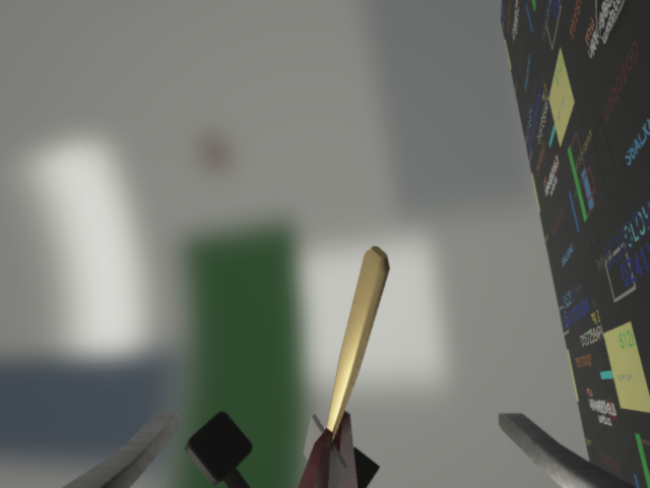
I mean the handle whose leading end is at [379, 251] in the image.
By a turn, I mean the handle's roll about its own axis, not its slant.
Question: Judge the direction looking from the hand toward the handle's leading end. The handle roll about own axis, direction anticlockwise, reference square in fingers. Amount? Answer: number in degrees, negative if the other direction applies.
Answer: 20
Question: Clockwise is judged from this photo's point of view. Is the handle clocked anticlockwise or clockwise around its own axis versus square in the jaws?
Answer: clockwise
